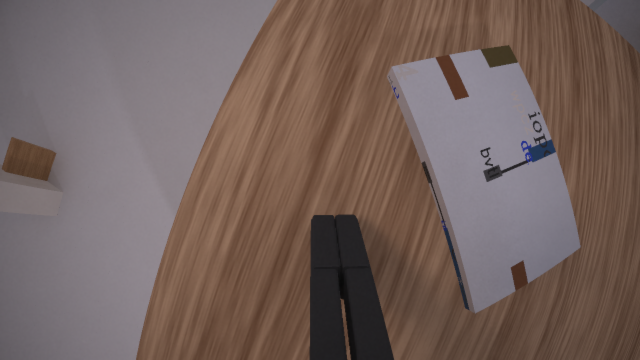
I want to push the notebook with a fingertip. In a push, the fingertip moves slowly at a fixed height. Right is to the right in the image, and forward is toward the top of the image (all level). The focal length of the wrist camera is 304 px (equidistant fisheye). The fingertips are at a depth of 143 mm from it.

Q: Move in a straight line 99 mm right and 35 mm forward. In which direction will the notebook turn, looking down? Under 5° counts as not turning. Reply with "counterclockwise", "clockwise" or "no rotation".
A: no rotation
